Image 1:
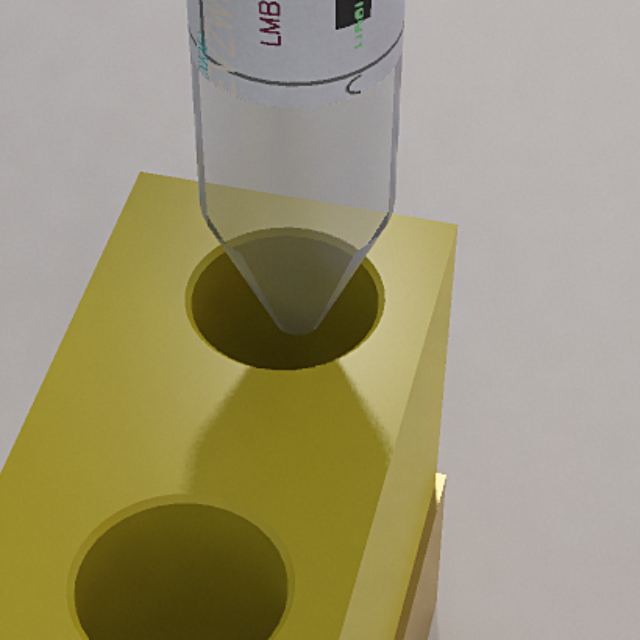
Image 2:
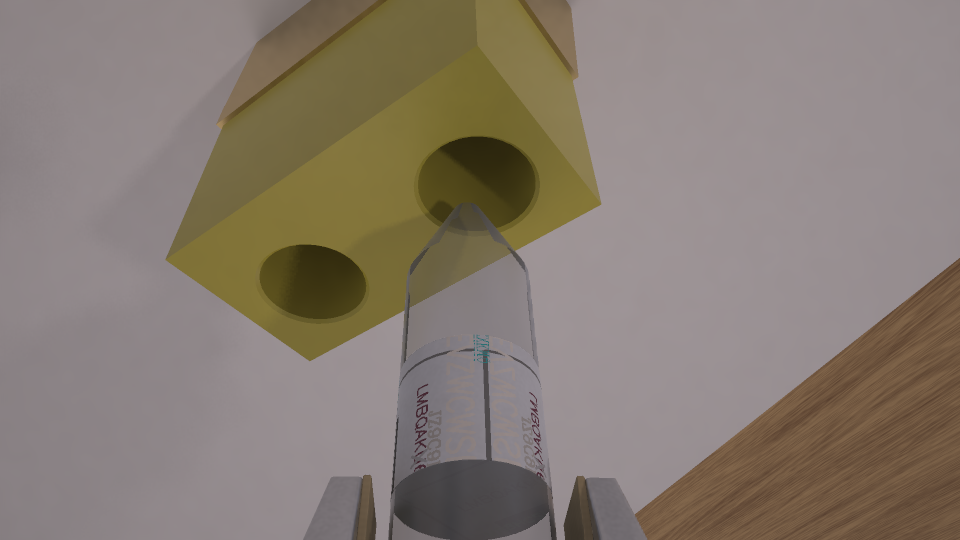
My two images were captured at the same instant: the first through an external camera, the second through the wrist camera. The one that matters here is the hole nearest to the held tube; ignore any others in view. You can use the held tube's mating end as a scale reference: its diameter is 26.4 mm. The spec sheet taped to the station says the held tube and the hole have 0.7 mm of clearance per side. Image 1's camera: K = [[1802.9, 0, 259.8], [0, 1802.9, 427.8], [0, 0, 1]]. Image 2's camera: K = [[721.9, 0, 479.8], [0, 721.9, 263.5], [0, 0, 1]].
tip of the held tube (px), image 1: x=298, y=318
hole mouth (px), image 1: x=284, y=296
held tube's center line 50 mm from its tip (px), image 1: x=296, y=37
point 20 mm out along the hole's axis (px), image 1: x=283, y=195
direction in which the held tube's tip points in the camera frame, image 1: [0.02, 0.65, 0.76]
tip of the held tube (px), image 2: x=467, y=213
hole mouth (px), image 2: x=476, y=188
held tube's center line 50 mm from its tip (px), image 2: x=469, y=381
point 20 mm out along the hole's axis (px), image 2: x=478, y=245
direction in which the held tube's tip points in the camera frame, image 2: [-0.02, -0.69, 0.73]
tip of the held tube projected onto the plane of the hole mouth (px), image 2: x=466, y=208
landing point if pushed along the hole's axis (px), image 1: x=298, y=326
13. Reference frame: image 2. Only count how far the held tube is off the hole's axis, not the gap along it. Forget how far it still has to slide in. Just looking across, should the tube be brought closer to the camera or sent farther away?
closer
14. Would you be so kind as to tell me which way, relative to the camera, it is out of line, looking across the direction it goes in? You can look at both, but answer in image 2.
Away from the camera
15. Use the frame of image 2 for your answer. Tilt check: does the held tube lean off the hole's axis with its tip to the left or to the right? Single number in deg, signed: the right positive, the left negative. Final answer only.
0
